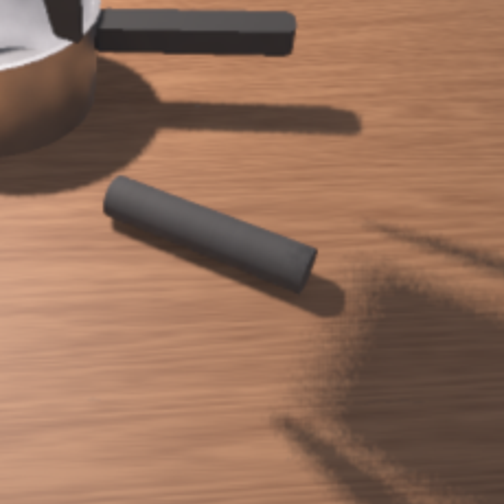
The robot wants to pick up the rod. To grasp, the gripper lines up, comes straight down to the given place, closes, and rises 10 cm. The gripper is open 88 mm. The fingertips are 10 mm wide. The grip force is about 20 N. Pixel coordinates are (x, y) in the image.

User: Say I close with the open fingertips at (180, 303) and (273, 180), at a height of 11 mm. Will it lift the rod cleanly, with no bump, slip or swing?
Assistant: Yes.
